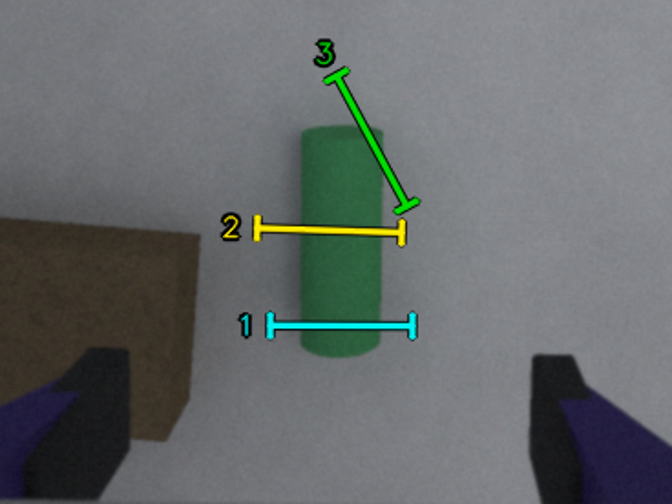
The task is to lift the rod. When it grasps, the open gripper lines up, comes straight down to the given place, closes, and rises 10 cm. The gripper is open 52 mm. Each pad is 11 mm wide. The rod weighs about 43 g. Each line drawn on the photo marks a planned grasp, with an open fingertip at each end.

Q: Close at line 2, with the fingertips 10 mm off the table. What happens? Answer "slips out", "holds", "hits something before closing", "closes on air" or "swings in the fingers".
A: holds
